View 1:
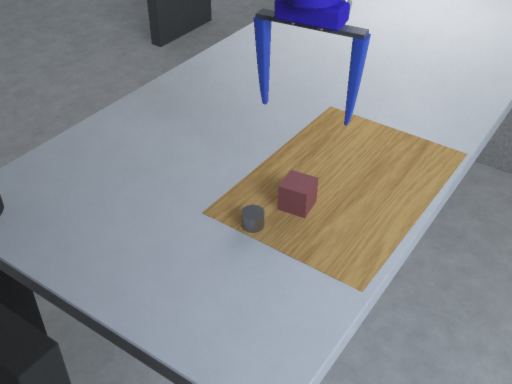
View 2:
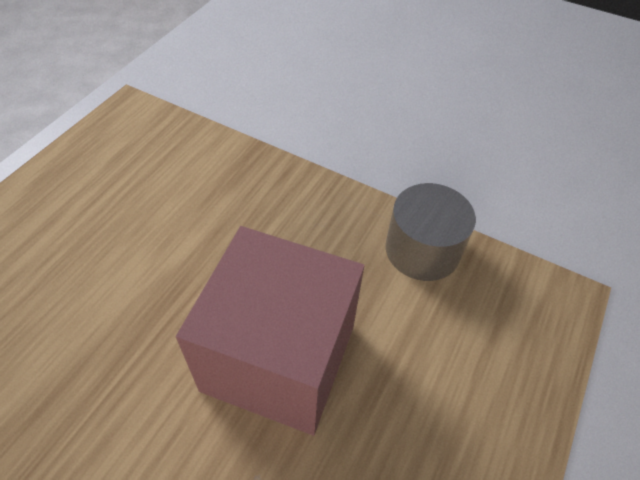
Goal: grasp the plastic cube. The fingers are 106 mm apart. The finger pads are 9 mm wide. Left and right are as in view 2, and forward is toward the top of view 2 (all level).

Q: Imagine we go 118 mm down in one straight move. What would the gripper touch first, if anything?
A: Nothing
